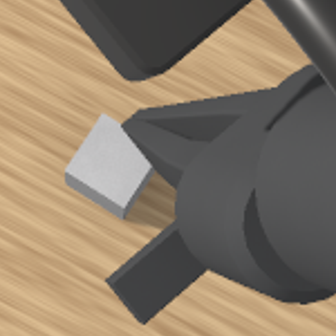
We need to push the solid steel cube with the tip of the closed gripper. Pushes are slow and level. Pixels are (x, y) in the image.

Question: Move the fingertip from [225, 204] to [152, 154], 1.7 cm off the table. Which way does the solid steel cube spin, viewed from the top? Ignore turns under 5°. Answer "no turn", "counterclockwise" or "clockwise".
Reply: counterclockwise

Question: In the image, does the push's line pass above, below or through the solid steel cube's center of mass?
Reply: Above it

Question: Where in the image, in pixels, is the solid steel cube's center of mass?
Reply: [113, 167]

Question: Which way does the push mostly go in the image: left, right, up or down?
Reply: left
